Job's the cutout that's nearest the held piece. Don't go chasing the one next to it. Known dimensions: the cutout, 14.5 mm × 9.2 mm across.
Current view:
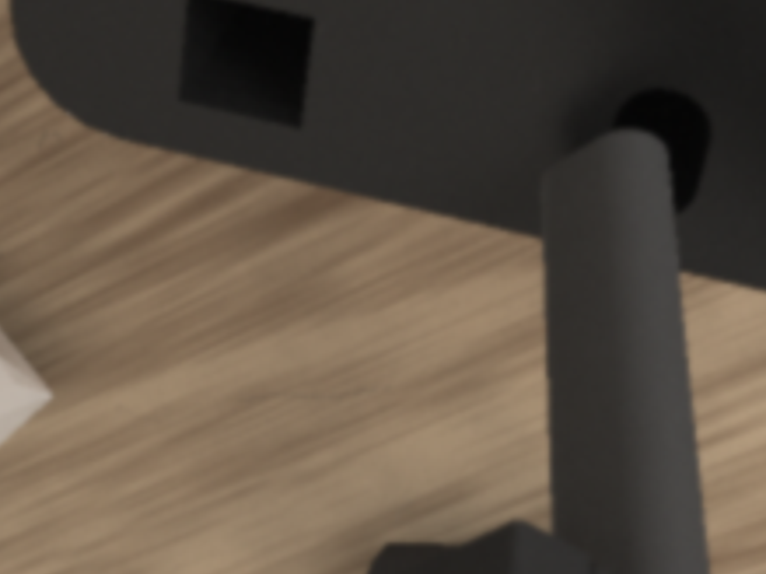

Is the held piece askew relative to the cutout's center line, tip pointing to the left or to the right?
Left
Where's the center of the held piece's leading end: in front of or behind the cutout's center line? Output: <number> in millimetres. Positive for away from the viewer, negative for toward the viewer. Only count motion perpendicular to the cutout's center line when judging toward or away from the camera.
-1
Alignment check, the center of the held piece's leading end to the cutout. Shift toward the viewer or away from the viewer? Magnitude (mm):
1 mm away
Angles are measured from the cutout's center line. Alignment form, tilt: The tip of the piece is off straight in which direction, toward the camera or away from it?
The tip is off straight by 17° toward the camera.
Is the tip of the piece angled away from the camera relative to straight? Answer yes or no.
no
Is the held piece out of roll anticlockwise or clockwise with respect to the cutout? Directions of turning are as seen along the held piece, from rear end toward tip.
Clockwise
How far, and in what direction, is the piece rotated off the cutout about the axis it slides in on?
39 degrees clockwise
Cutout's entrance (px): [656, 155]
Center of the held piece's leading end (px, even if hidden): [602, 164]
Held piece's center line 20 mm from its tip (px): [615, 351]
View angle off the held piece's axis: 50°
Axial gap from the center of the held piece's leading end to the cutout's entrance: 4 mm
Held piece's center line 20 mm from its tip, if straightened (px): [575, 296]
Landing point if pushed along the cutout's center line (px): [607, 140]
